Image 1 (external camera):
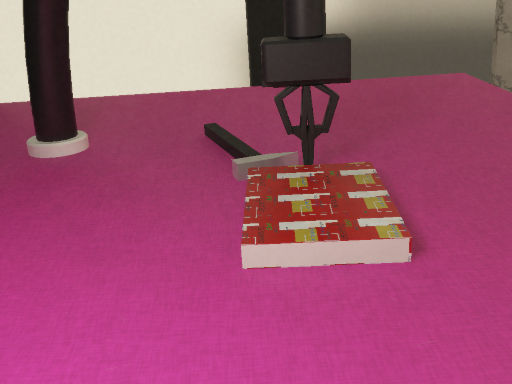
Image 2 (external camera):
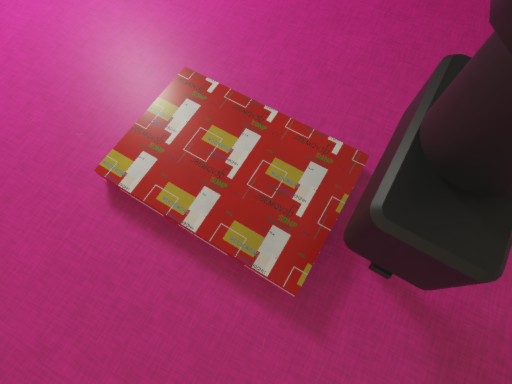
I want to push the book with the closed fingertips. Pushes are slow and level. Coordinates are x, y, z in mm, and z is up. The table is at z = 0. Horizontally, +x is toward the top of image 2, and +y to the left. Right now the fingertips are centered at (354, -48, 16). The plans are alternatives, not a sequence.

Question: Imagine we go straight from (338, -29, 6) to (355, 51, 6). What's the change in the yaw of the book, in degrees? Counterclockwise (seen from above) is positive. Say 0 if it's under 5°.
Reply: -19

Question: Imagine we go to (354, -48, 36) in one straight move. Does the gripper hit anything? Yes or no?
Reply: No

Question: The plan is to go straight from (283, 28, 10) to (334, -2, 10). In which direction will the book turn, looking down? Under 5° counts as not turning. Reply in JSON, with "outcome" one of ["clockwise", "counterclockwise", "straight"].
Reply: {"outcome": "counterclockwise"}
